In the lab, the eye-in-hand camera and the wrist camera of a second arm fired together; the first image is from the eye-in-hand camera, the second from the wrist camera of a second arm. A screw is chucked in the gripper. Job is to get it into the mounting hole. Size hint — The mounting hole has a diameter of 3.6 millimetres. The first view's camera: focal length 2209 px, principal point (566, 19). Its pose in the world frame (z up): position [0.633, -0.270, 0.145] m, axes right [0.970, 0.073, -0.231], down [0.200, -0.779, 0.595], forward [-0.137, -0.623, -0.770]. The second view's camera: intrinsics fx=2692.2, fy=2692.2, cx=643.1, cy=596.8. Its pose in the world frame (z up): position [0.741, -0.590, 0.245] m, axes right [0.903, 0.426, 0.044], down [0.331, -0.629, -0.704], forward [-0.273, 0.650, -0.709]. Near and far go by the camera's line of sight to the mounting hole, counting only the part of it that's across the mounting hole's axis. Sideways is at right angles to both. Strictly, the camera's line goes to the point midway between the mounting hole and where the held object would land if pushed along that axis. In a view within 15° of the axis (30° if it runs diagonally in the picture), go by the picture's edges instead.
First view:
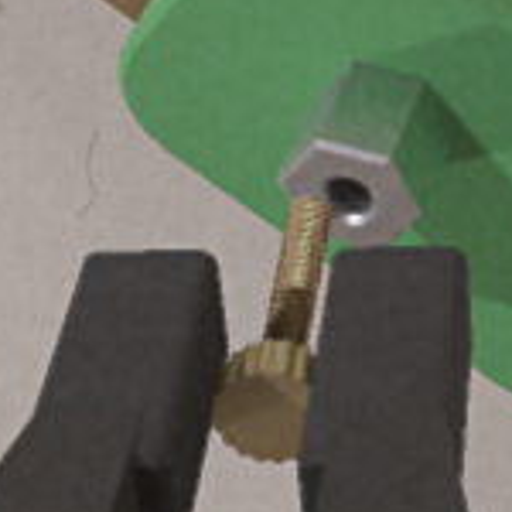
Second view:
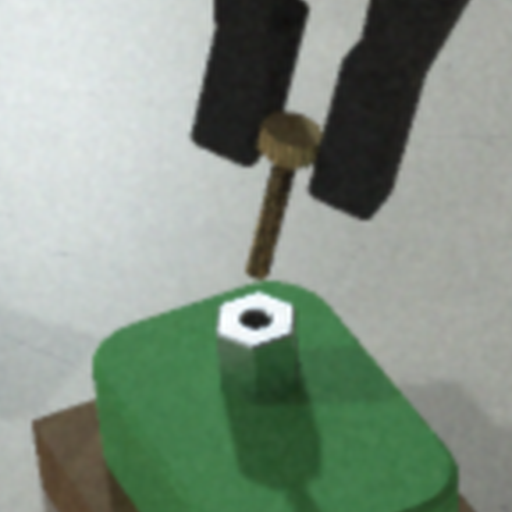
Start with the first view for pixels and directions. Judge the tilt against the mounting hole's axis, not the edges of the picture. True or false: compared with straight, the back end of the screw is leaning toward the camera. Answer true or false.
true

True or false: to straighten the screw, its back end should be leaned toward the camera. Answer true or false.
false

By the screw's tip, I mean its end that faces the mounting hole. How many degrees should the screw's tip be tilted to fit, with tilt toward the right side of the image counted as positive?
9°

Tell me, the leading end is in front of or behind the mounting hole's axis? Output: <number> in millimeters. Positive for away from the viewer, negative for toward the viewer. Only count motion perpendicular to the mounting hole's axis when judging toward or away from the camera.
-2.2

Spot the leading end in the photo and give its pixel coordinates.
(310, 212)

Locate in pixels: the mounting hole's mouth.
(347, 200)

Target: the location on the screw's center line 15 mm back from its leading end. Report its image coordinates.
(283, 352)

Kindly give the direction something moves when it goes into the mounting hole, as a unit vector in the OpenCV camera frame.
[0.23, -0.59, 0.77]

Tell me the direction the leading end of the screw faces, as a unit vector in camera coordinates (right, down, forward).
[0.01, -0.50, 0.86]

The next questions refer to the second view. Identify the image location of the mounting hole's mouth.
(256, 318)

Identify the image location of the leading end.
(256, 273)

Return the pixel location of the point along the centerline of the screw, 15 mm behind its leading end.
(282, 172)

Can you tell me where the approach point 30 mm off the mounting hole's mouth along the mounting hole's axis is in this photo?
(240, 111)

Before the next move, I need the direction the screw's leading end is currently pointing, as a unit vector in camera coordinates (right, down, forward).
[-0.29, 0.70, 0.65]

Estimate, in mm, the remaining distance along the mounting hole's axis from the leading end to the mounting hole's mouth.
4.6 mm

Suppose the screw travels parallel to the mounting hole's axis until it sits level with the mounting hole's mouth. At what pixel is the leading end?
(259, 303)

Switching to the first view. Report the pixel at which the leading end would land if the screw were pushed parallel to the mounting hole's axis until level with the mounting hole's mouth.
(331, 168)

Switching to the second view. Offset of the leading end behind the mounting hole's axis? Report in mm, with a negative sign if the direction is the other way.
+2.9

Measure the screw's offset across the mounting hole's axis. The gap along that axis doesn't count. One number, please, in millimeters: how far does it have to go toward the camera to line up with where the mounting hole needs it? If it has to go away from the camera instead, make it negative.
+2.9 mm
